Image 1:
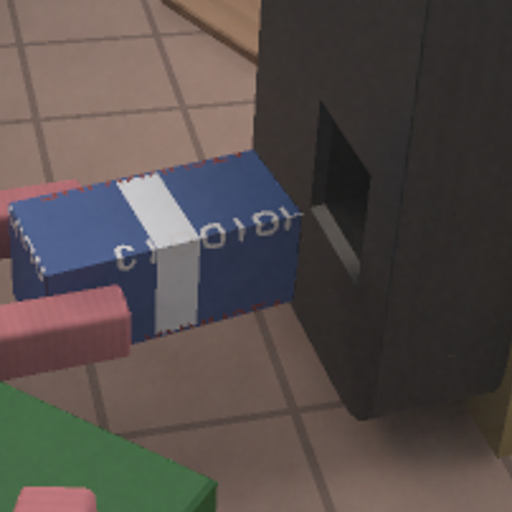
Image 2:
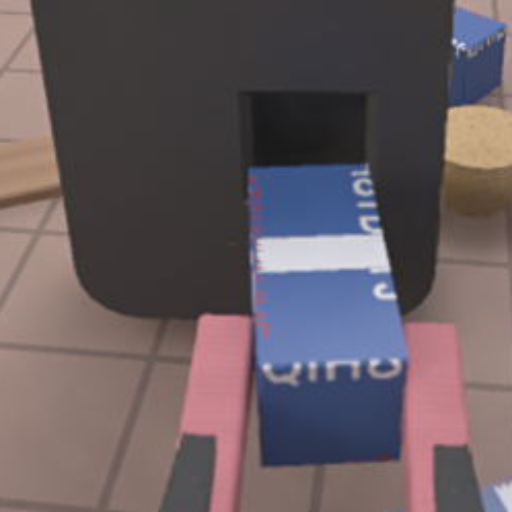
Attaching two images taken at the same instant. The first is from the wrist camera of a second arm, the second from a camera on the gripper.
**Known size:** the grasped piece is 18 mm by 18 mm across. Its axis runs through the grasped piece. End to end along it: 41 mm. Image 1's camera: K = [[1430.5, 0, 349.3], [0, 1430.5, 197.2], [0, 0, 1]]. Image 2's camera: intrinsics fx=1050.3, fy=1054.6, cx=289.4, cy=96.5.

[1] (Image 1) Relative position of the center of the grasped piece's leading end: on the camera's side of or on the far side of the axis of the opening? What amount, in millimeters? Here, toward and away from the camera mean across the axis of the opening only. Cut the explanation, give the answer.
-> 3 mm to the far side
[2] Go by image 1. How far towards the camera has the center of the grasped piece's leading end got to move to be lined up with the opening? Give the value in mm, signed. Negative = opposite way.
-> 3
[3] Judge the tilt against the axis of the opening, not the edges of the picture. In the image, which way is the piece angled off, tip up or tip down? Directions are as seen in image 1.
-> Tip up
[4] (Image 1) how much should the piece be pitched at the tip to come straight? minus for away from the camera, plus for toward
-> +5.0°
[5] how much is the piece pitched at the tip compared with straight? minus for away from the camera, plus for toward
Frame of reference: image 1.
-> -5.0°
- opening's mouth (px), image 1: (338, 192)
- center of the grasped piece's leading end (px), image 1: (274, 224)
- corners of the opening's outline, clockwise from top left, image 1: (323, 114), (365, 178), (354, 272), (314, 205)
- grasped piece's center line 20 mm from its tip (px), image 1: (159, 252)
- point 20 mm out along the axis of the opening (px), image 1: (221, 211)
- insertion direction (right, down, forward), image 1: [0.93, -0.15, 0.34]
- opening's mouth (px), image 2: (308, 150)
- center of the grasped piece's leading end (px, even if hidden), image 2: (306, 212)
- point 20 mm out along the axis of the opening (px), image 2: (304, 227)
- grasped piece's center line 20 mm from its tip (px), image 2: (317, 300)
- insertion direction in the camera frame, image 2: [0.05, -0.52, 0.85]
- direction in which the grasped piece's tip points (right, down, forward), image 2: [-0.06, -0.52, 0.85]
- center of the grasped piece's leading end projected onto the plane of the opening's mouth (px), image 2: (309, 172)
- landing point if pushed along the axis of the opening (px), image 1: (336, 214)
